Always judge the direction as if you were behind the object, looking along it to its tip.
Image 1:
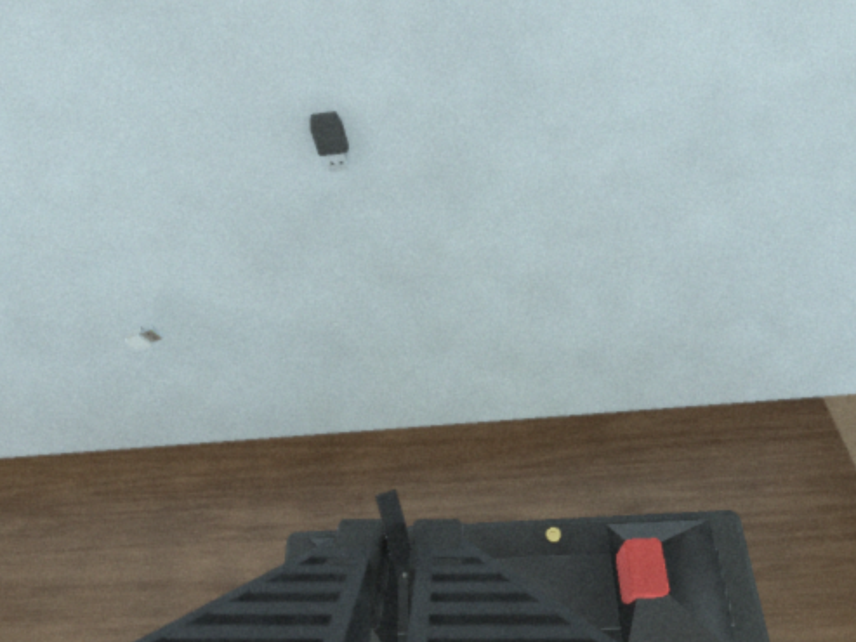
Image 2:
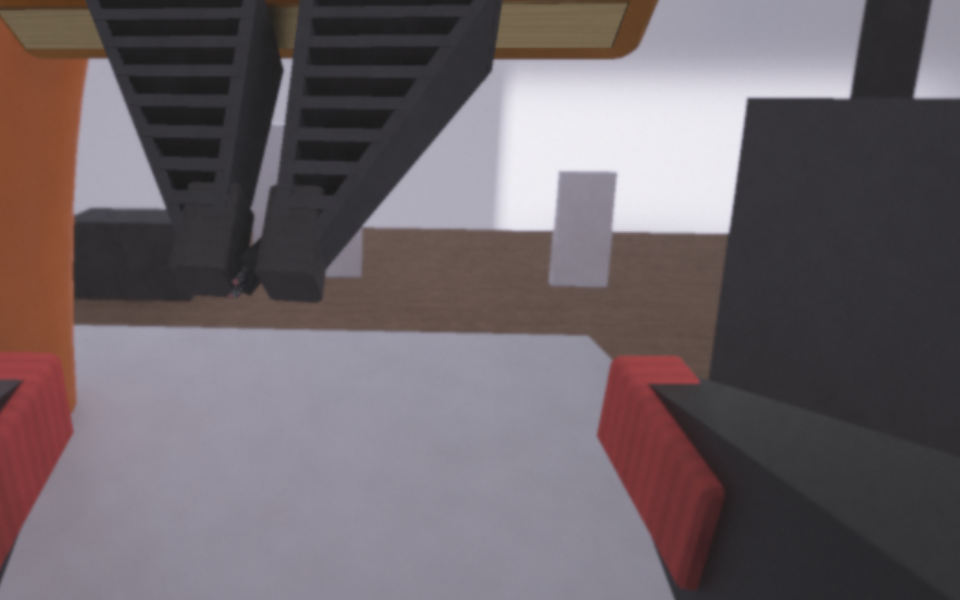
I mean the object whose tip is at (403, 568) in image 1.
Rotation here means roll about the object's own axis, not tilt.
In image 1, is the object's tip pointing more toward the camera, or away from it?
Away

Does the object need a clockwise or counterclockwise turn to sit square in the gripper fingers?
Clockwise
